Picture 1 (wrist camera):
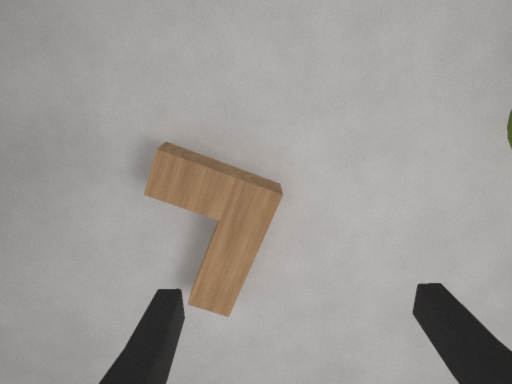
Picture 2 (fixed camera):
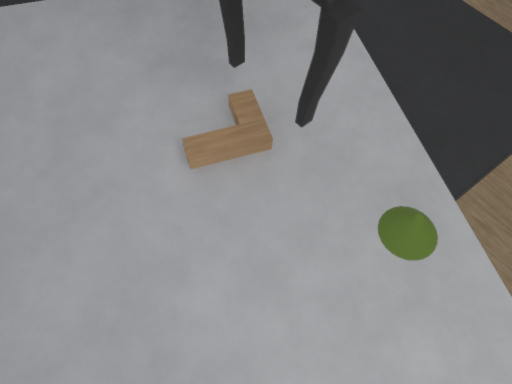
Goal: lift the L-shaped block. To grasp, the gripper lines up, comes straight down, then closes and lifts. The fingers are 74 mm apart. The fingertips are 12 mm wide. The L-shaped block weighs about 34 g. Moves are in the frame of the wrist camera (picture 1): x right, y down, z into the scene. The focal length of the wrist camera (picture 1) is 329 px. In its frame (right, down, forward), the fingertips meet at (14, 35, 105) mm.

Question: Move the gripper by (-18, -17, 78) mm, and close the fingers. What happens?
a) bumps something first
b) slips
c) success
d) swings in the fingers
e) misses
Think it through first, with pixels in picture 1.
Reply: Open fingertips: (182, 226) and (315, 223)
Their height above the table: 10 mm
Way in: clear.
The fingers overlap it by 8 mm from their tips.
Width at the pads: 30 mm
Once gripped, the pads press on it about 15° from head-on.
Weight: about 34 g
Center of mass: (220, 225), 12 mm horizontally from the middle of where it's gripped
The pads can hold that.
Answer: c

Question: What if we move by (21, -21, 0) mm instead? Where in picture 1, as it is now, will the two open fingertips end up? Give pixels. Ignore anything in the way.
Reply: (248, 239) and (479, 233)

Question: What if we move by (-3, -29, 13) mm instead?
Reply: (182, 212) and (389, 208)

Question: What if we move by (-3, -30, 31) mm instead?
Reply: (193, 206) and (372, 202)
